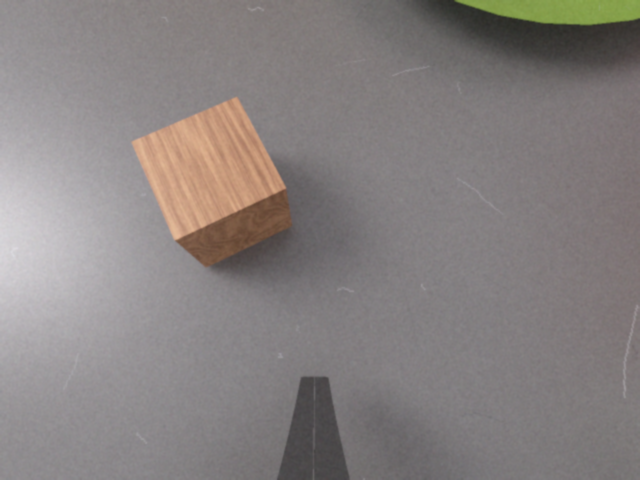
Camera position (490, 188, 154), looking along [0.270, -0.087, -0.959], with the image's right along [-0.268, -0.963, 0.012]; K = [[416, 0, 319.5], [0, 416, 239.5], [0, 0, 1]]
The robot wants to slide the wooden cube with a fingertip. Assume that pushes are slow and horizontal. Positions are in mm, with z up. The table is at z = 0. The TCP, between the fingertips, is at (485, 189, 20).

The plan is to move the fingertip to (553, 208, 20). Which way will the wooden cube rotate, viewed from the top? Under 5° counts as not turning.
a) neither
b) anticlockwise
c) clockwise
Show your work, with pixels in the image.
The push goes from (314, 382) to (209, 198).
In the image, it goes mostly up.
The center of mass is at (220, 188).
The push's line passes left of the center of mass.
Pushing up, left of the center of mass, turns it clockwise.
Answer: c
